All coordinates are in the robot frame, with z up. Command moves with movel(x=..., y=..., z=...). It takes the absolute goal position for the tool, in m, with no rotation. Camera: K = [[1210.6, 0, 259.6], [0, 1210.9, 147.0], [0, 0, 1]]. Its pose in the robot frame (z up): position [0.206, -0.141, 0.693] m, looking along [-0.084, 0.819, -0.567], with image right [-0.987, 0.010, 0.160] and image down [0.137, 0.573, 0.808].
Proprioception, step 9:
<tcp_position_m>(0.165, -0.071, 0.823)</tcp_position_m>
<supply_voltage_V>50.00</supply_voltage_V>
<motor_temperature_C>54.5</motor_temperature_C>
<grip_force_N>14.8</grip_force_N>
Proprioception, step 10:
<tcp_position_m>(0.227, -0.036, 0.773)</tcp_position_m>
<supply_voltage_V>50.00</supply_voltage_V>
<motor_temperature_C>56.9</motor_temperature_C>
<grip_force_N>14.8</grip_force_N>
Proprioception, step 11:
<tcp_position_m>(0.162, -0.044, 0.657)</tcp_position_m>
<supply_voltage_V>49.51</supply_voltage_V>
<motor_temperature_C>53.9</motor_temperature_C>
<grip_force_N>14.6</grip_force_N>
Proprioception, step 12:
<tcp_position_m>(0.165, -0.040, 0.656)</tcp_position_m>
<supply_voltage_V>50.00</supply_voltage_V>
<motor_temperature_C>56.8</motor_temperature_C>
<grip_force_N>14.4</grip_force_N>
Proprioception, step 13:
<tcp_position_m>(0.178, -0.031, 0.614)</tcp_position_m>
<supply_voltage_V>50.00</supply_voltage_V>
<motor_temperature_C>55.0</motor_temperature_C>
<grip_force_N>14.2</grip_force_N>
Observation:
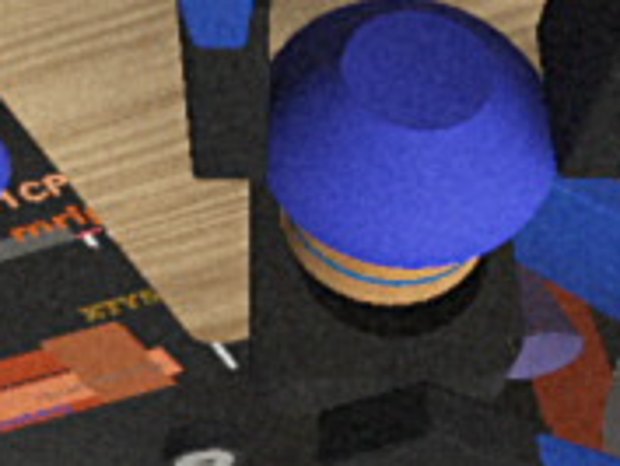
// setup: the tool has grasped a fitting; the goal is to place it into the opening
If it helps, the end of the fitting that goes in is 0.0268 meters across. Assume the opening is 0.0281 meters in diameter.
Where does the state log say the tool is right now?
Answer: (0.178, -0.031, 0.614)
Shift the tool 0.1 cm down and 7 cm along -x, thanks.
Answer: movel(x=0.108, y=-0.031, z=0.613)
